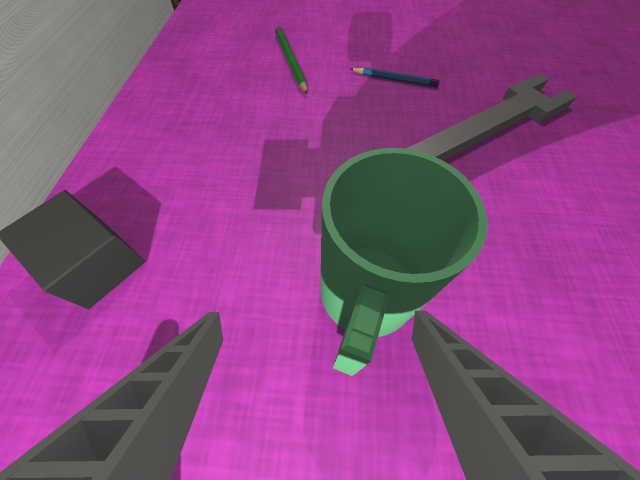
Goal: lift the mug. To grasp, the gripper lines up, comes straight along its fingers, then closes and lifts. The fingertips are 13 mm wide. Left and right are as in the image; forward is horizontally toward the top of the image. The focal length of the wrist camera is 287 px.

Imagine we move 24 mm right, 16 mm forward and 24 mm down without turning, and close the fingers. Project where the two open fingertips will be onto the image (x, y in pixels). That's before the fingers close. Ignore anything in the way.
[293, 304] and [444, 303]

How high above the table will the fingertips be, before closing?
70 mm

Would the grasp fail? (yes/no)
no

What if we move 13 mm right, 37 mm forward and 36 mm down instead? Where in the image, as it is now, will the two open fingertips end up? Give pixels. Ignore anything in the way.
[276, 272] and [407, 271]

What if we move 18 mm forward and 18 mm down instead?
[239, 296] and [395, 295]
